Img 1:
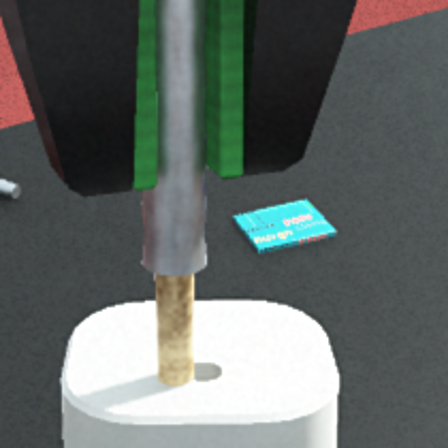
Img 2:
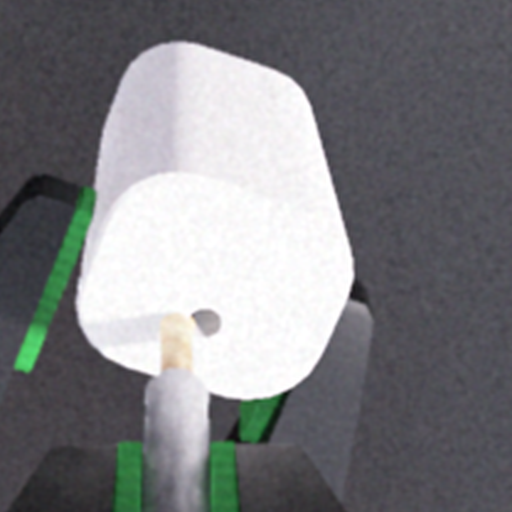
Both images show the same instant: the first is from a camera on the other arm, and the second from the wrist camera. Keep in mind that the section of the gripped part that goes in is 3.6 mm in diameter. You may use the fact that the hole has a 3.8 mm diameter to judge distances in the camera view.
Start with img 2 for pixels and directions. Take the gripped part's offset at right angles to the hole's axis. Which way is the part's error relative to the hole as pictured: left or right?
Left
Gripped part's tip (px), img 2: (176, 325)
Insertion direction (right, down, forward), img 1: [0.00, 0.97, 0.25]
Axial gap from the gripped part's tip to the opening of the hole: 0.2 mm
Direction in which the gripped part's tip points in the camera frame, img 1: [0.00, 0.97, 0.25]
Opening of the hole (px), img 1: (203, 371)
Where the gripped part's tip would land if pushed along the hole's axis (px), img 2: (176, 325)
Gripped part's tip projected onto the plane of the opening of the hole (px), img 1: (175, 378)
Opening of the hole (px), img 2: (205, 323)
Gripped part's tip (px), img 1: (175, 376)

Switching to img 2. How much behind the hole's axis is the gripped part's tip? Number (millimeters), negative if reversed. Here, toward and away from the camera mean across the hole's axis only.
0.1
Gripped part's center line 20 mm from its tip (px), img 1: (173, 176)
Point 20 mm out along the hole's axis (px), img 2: (209, 450)
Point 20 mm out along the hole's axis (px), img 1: (203, 173)
